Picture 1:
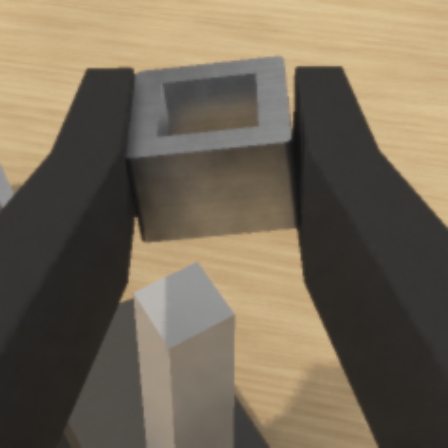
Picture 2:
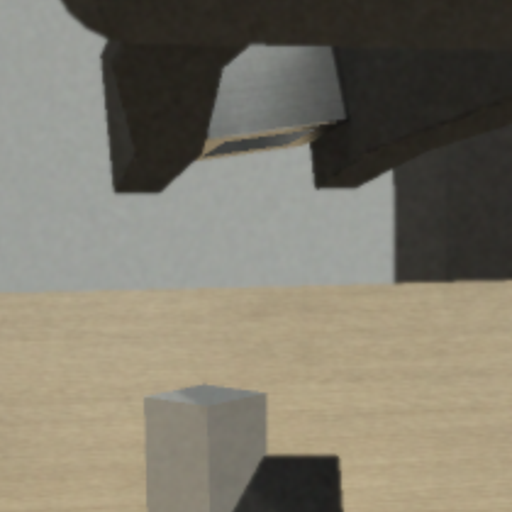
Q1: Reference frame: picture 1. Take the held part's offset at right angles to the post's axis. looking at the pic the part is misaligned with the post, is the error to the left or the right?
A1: to the right
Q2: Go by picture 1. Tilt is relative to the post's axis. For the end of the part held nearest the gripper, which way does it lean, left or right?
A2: left
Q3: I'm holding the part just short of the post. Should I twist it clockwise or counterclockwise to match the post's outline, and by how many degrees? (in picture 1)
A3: Counterclockwise, 31 degrees.
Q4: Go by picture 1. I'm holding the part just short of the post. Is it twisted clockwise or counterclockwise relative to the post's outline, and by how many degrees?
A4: Clockwise, 31 degrees.
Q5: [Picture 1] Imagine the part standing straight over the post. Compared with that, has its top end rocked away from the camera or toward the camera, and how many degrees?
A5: Away from the camera, 12 degrees.
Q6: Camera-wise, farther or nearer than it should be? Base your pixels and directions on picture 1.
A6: Nearer
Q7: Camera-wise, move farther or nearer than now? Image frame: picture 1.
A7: Farther
